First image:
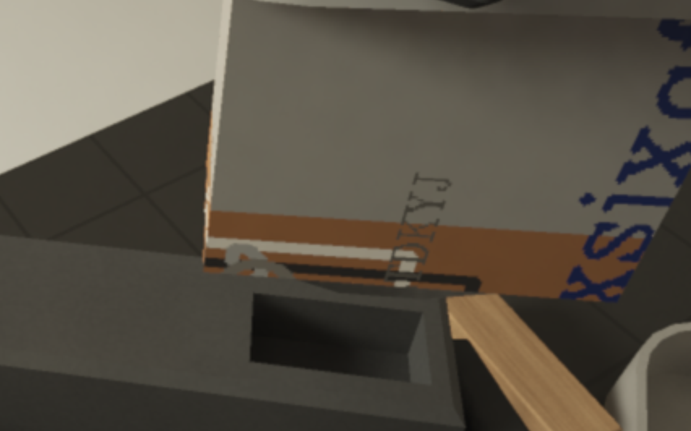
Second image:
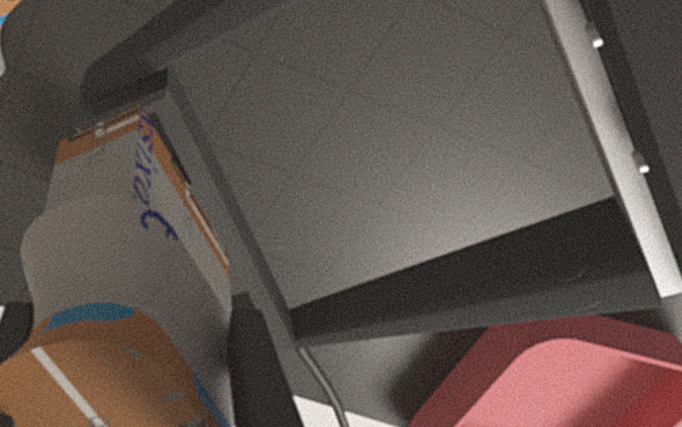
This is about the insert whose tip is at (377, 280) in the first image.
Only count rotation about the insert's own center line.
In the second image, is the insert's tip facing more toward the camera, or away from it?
away
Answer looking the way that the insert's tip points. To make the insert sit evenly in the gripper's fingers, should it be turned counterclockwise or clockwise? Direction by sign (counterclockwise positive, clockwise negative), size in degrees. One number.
-29
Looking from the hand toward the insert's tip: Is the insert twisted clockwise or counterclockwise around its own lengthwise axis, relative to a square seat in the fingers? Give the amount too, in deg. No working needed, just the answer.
counterclockwise, 29°
